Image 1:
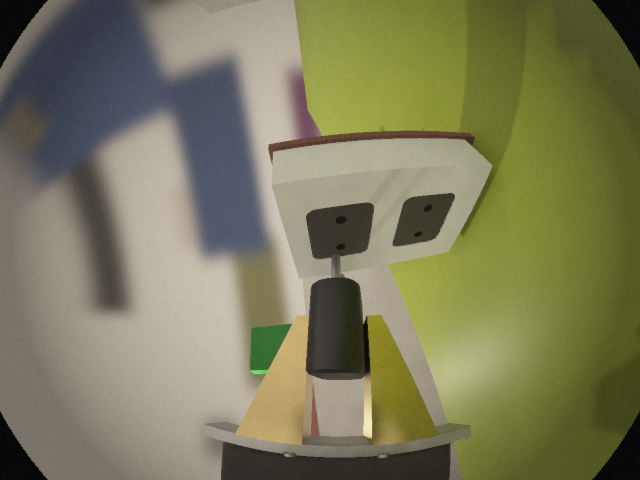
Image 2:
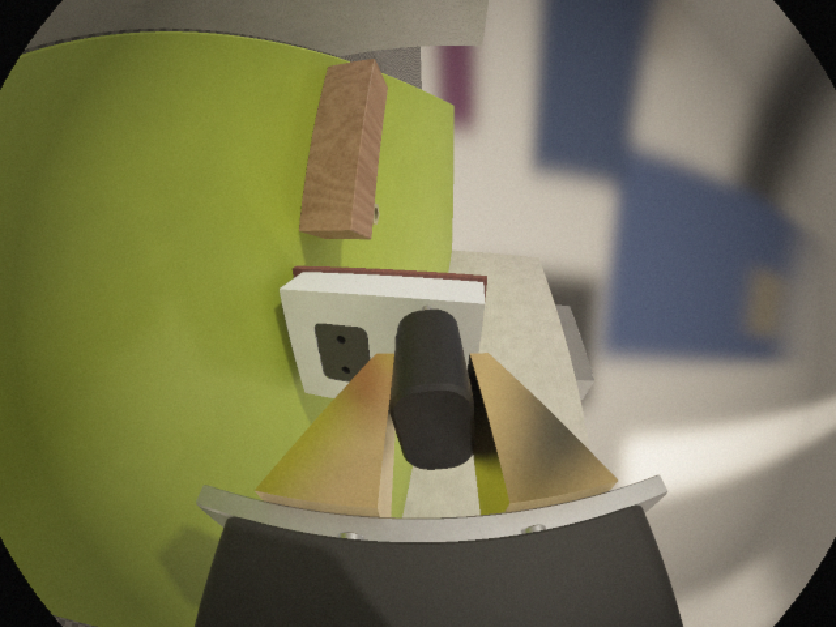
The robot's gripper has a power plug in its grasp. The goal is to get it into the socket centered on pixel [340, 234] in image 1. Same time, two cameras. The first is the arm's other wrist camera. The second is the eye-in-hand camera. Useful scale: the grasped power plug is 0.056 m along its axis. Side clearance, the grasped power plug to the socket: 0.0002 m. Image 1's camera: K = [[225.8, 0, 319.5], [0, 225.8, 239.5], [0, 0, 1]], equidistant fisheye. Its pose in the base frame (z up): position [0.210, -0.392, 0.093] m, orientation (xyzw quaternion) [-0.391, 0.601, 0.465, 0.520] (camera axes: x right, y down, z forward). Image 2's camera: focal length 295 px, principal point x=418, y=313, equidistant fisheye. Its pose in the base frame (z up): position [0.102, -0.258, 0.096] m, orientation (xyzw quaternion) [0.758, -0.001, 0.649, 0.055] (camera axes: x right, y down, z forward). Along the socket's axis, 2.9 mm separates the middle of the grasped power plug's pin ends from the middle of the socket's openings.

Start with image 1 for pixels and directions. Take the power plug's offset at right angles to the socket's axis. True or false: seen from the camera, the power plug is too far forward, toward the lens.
False

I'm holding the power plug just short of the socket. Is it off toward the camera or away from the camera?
It's off away from the camera.

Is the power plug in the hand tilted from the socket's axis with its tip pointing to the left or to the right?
Right

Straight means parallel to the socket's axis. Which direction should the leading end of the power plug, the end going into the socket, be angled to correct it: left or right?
left

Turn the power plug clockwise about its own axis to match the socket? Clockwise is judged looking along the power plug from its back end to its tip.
Yes

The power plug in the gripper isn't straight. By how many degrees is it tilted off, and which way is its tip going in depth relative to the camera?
3°, tip away from the camera

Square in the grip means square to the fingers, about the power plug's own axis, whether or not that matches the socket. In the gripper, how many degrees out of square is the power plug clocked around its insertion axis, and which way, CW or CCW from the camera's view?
8° CCW

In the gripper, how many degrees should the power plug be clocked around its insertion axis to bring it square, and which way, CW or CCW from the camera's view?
8° CW
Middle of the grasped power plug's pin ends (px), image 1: x=338, y=266
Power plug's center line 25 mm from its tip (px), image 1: x=338, y=310
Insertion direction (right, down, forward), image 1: [-0.14, -0.77, 0.62]
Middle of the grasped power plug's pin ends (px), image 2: x=429, y=328
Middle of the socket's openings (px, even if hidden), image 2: x=425, y=365
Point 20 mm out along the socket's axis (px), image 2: x=418, y=393
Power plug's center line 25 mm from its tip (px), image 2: x=431, y=366
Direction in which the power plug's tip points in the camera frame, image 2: [0.00, -0.49, 0.87]
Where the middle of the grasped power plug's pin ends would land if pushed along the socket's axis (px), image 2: x=430, y=325
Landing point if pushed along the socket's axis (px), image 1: x=337, y=261
